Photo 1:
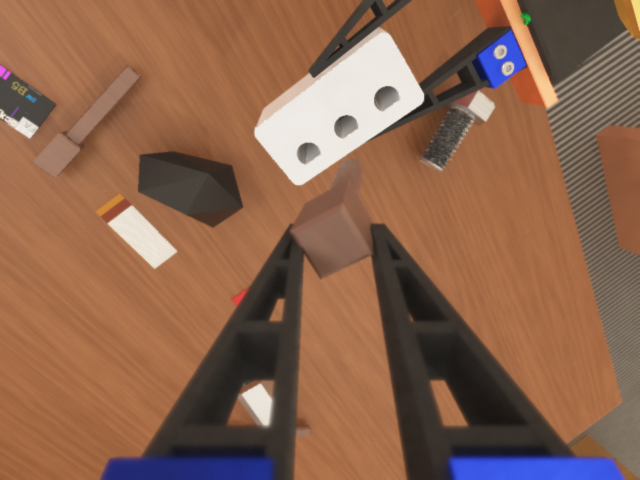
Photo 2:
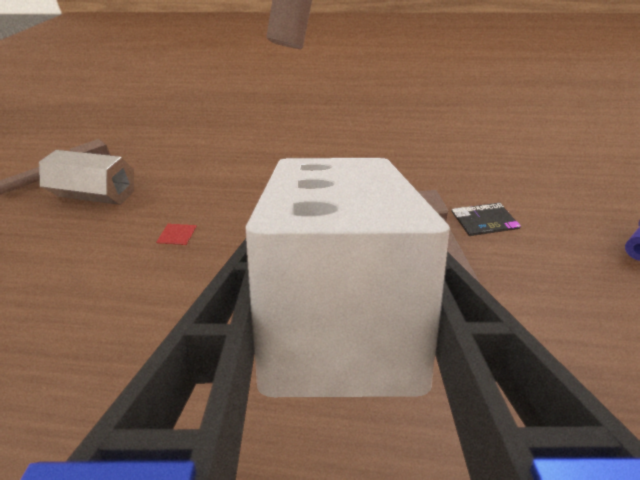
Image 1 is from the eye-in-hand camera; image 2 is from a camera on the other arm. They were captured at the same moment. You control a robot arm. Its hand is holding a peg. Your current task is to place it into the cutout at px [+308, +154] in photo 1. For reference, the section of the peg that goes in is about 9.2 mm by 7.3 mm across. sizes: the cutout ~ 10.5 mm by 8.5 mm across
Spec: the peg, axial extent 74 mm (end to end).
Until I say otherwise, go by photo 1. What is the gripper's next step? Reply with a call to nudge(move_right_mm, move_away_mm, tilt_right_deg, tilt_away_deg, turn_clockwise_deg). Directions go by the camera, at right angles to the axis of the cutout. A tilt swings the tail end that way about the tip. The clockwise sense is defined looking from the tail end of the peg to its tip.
nudge(-16.6, 3.4, 7, 11, -5)
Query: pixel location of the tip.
[350, 170]
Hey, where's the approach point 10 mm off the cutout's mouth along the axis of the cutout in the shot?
[308, 162]
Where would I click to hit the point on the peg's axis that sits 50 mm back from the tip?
[339, 210]
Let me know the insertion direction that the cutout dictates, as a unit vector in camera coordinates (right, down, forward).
[0.00, -0.53, 0.85]
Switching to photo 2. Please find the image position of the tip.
[281, 44]
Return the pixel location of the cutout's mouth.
[312, 166]
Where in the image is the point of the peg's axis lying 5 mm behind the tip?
[286, 18]
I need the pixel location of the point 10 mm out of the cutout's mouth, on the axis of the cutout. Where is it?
[312, 128]
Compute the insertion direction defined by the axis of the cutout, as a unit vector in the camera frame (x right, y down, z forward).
[0.00, 0.94, 0.35]
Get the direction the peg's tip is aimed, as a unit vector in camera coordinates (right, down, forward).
[-0.22, 0.91, 0.35]
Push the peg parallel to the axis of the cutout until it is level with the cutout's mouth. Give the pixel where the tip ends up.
[285, 179]
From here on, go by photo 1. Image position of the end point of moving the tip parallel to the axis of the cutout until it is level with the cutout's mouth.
[346, 144]
